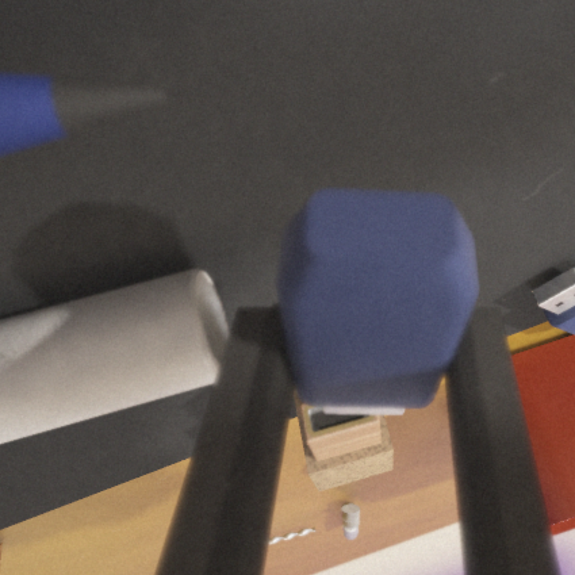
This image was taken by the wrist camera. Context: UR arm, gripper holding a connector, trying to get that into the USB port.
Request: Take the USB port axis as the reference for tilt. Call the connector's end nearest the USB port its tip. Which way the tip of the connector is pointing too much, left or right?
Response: It points too much to the left.
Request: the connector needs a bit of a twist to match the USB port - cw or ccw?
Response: ccw
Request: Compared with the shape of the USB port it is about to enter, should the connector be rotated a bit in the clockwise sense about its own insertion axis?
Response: No
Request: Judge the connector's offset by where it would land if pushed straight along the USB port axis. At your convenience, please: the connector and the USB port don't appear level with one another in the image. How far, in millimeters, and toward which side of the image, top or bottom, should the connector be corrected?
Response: Toward the top, 7.5 mm
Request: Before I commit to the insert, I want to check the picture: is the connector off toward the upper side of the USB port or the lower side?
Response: It's off toward the lower side in the picture.
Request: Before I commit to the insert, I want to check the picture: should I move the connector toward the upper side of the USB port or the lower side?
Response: Move it toward the upper side in the picture.
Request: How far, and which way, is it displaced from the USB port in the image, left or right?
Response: 6.7 mm right
